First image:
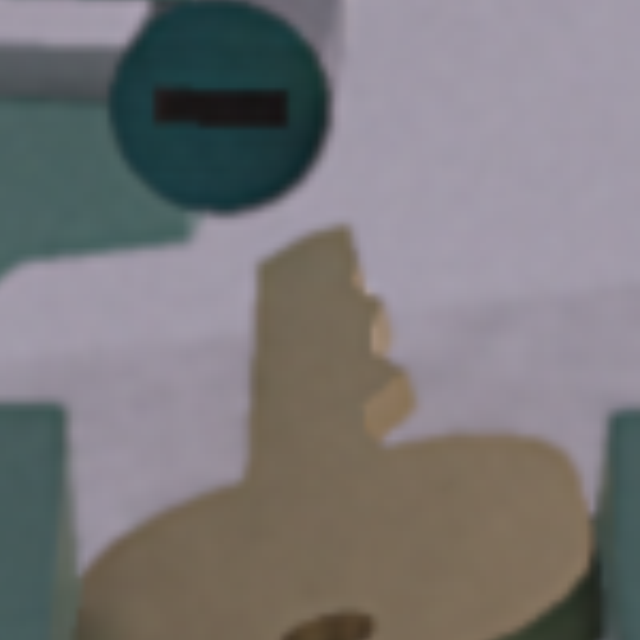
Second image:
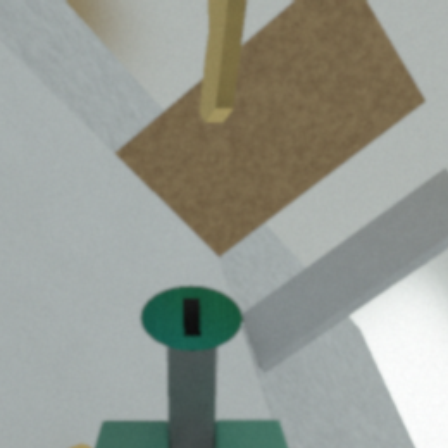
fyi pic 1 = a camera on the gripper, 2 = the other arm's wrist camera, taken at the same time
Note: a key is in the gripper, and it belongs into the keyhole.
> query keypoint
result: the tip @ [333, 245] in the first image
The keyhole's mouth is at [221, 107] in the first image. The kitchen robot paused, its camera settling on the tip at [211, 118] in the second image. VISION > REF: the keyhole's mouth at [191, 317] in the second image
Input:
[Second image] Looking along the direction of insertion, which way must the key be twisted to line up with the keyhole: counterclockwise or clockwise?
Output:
clockwise
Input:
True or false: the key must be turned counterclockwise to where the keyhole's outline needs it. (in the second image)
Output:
False
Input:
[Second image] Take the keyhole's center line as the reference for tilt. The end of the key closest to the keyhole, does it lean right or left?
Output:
It leans left.
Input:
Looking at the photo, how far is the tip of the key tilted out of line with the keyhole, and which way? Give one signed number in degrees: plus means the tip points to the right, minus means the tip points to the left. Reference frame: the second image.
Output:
-5°
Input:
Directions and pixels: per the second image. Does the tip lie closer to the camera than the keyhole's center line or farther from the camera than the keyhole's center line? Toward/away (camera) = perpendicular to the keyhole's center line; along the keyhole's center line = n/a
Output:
farther
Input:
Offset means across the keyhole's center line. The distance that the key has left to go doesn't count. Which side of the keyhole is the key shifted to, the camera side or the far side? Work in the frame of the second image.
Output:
The far side, 8 mm.
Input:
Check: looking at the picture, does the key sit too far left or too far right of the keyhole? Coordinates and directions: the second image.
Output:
Too far right
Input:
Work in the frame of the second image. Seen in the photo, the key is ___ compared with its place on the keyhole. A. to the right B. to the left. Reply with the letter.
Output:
A
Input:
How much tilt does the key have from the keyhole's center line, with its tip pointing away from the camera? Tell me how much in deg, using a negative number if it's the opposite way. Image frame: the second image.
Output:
-3
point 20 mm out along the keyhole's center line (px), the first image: [192, 179]
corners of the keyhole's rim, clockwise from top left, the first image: [154, 86], [287, 91], [286, 129], [154, 124]
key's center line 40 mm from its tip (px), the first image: [336, 554]
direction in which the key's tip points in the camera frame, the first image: [-0.07, -0.36, 0.93]
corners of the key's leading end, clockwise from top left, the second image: [199, 113], [216, 113], [222, 122], [205, 122]
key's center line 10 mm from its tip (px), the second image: [221, 33]
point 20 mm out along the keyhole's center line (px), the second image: [192, 187]
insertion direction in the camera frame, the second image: [-0.06, 0.68, 0.73]
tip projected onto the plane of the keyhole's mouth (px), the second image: [207, 280]
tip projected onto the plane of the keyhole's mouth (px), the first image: [350, 150]
